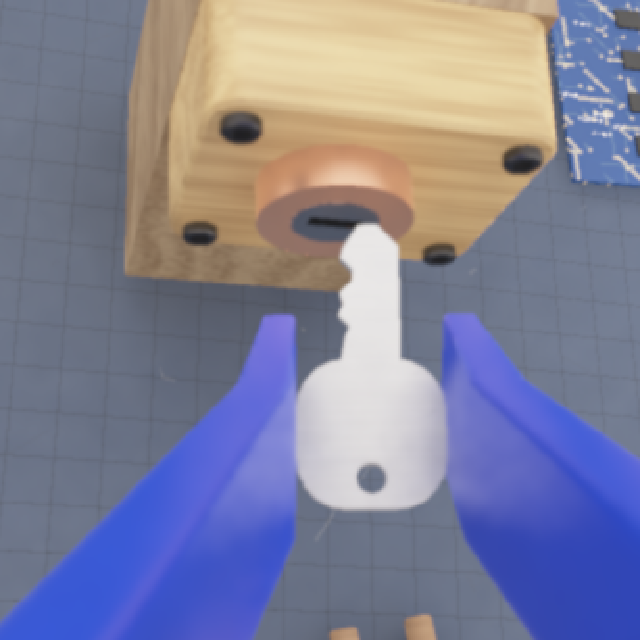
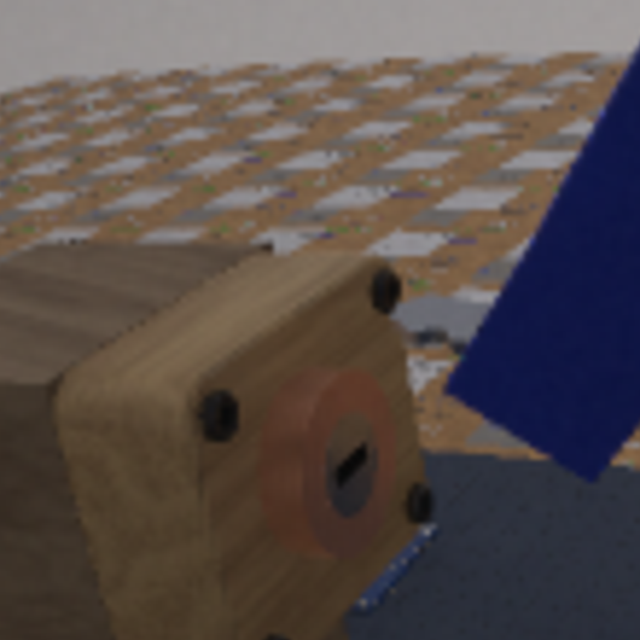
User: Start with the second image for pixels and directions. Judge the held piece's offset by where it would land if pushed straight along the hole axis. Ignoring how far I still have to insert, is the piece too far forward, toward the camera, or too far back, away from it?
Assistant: It's too far forward.
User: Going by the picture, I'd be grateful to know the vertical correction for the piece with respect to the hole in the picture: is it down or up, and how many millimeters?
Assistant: Down, 19 mm
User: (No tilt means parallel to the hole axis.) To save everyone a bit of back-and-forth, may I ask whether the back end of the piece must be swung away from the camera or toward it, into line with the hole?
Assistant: Toward
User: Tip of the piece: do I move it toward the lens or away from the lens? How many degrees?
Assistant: Away from the lens, 4°
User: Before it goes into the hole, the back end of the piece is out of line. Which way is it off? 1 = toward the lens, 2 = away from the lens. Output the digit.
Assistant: 2
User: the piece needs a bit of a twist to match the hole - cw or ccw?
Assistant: cw
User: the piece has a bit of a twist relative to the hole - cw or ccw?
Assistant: ccw
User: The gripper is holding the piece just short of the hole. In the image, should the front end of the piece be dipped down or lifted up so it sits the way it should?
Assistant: down
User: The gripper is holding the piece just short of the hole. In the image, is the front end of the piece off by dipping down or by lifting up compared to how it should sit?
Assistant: up
